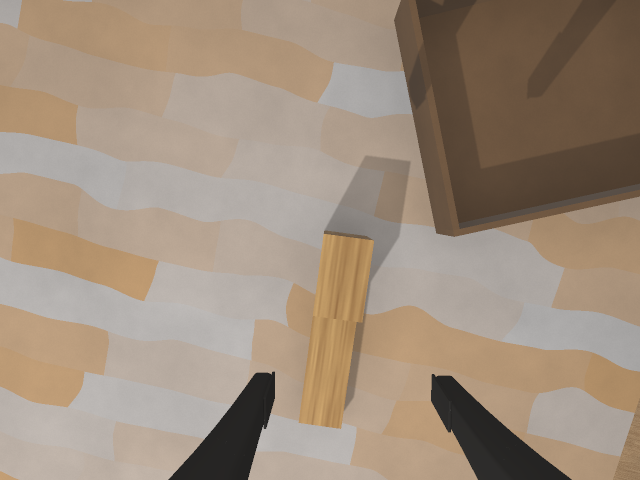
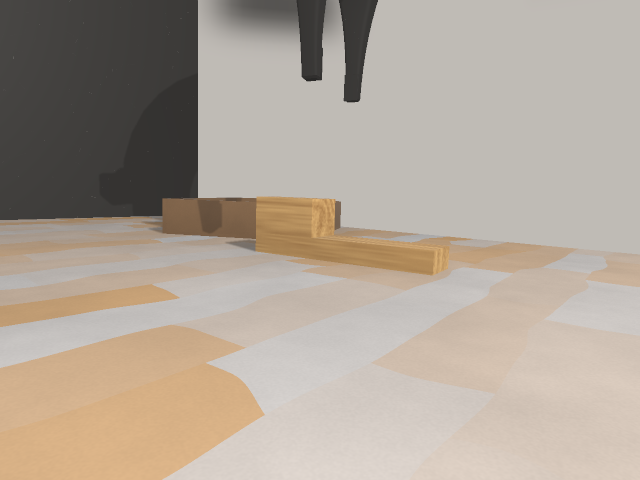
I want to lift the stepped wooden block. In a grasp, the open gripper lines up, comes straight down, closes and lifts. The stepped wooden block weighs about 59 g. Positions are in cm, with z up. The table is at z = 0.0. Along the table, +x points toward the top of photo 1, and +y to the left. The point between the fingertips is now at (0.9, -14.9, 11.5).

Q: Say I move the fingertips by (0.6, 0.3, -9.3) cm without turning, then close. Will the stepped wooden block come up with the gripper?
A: Yes.

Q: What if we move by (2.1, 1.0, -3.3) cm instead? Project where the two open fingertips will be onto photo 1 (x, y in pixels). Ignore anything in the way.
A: (264, 307) and (390, 308)
